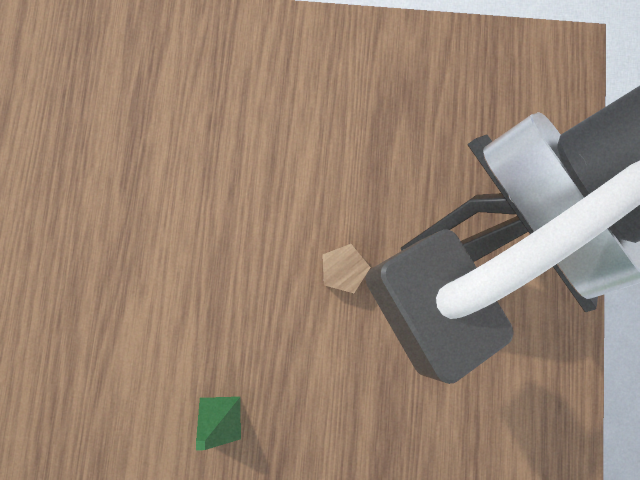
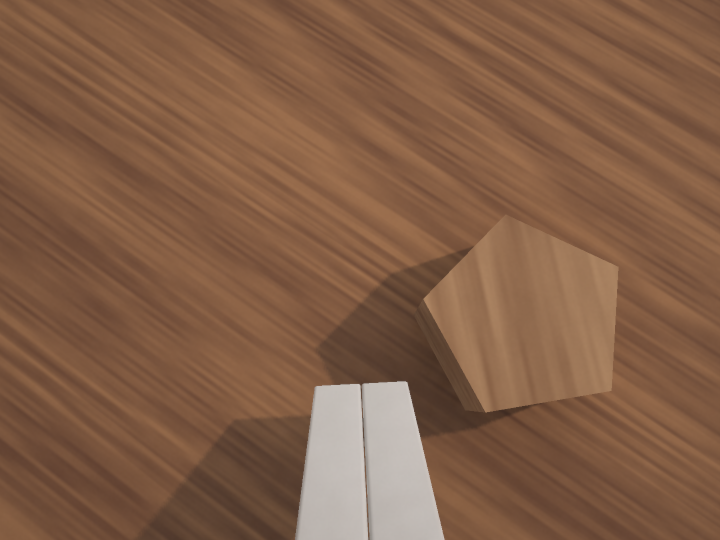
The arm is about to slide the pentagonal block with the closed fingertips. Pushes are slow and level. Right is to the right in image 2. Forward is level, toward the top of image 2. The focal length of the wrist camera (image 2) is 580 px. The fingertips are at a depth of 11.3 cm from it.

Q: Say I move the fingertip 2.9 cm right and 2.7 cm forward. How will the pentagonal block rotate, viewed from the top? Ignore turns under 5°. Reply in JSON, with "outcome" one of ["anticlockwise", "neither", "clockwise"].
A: {"outcome": "clockwise"}
